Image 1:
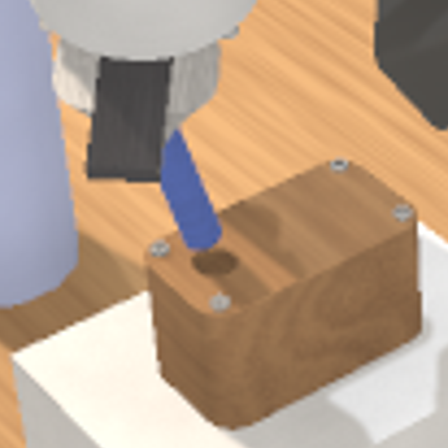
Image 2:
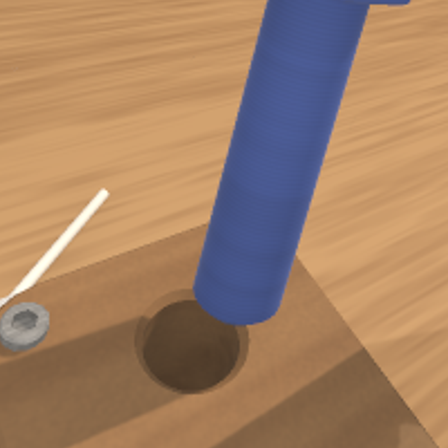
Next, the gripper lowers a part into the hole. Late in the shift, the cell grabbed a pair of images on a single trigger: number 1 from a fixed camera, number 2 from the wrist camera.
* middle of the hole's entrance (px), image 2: x=193, y=337
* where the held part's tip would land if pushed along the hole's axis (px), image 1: x=206, y=252
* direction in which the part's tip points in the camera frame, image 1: [0.23, 0.79, 0.56]
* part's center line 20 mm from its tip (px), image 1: x=181, y=184

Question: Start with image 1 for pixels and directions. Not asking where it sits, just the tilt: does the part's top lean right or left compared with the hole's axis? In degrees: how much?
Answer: 14° left
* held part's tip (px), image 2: x=234, y=302
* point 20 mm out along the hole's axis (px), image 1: x=209, y=202

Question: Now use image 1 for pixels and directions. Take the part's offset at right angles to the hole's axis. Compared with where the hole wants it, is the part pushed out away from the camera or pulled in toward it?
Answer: Pushed out

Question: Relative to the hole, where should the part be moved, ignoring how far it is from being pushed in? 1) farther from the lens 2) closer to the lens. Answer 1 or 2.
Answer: 2
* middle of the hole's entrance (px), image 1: x=216, y=260
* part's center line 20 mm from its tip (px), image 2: x=275, y=157
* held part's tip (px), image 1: x=205, y=241
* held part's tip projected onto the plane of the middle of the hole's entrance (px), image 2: x=228, y=322

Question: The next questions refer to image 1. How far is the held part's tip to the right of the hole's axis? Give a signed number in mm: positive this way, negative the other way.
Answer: -2.2

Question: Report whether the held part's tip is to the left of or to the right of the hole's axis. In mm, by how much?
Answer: 2.2 mm left

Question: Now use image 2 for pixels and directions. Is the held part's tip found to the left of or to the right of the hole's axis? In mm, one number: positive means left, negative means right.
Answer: -3.5

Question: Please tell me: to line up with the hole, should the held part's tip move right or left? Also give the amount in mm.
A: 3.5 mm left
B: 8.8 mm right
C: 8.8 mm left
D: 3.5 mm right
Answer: A
